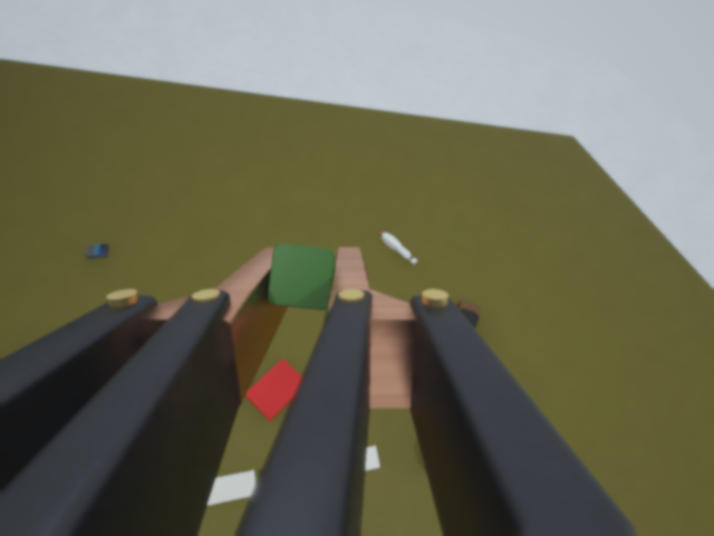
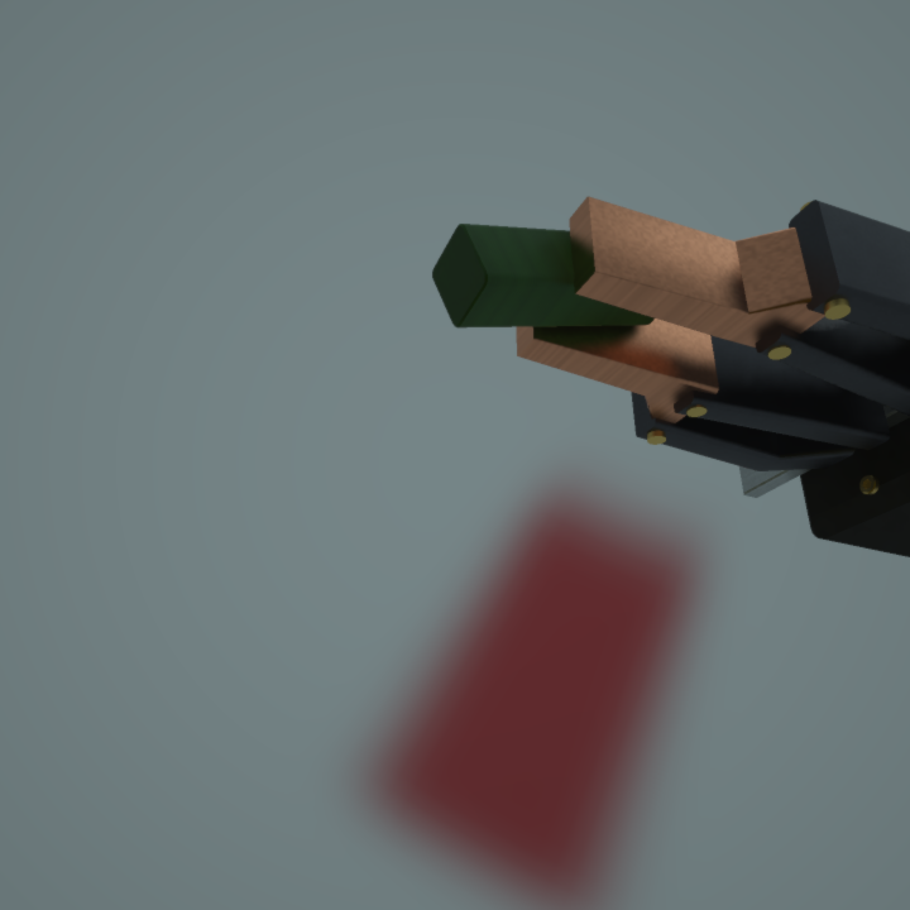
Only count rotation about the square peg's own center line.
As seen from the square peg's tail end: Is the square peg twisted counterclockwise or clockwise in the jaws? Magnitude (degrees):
Clockwise, 7°
